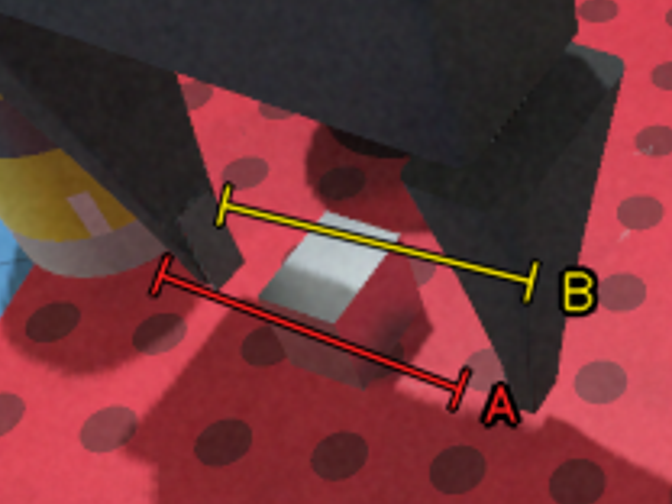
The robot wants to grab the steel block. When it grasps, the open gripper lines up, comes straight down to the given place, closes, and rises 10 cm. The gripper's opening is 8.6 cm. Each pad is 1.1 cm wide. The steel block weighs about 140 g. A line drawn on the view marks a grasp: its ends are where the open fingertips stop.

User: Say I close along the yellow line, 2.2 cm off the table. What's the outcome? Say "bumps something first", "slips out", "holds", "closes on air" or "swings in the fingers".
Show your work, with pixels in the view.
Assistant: Open fingertips: (223, 205) and (531, 281)
Way in: clear.
The fingers overlap it by 0.6 cm from their tips.
Width at the pads: 2.1 cm
Once gripped, the pads press on it head-on.
Weight: about 140 g
Center of mass: (345, 301), 1.3 cm horizontally from the middle of where it's gripped
The pads can hold that.
Answer: holds
